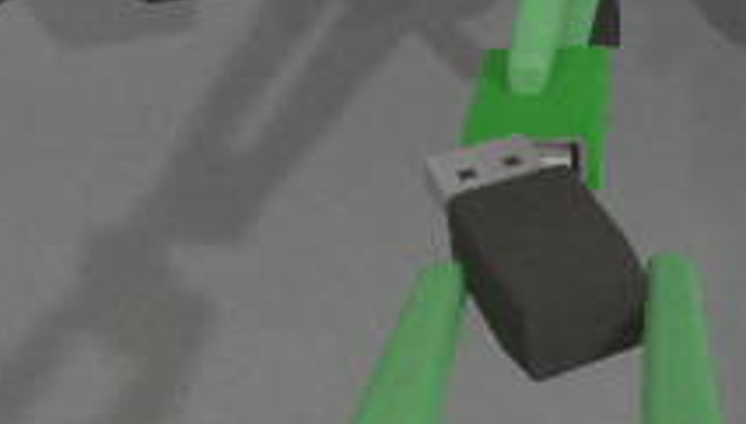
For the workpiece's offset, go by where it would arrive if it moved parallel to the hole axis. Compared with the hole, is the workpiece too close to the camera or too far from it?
Too close
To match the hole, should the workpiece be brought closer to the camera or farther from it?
Farther
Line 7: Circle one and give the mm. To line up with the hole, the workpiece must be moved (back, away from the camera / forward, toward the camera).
Back, away from the camera, 5.0 mm
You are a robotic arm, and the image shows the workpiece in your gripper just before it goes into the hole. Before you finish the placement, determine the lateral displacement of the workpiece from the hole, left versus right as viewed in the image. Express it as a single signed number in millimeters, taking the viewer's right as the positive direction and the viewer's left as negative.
-6.6 mm
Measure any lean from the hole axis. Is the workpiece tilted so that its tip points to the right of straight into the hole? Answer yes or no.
no
